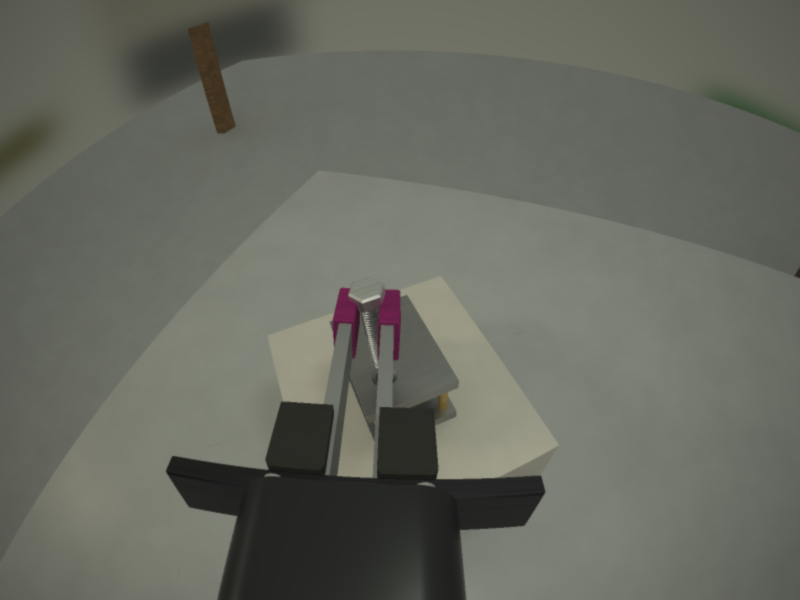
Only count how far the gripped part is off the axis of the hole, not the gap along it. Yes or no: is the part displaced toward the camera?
No
